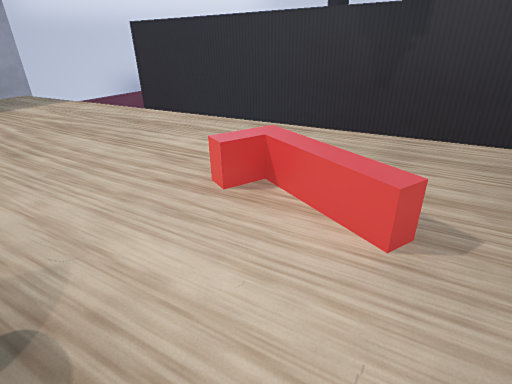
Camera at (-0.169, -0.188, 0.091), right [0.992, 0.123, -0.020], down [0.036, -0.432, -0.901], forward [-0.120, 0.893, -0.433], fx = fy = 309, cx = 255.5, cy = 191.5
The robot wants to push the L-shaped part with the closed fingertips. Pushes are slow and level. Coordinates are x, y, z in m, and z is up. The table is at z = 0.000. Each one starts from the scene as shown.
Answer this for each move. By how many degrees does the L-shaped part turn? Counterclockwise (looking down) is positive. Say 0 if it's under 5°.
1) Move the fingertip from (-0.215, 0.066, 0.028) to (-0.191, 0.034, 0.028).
0
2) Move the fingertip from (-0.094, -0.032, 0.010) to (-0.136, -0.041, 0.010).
-20
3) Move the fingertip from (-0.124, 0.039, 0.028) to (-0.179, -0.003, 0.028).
25
